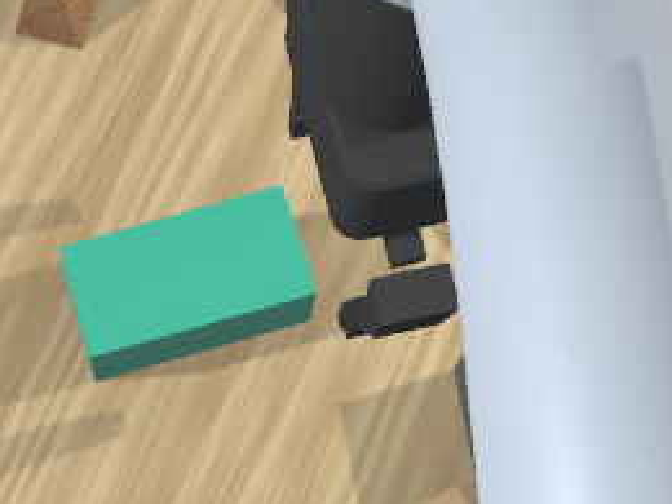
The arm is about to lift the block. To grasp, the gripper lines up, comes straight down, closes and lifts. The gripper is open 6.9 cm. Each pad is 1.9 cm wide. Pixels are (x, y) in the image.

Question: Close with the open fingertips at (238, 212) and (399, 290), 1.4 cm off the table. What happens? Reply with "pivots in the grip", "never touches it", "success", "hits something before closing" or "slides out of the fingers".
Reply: hits something before closing
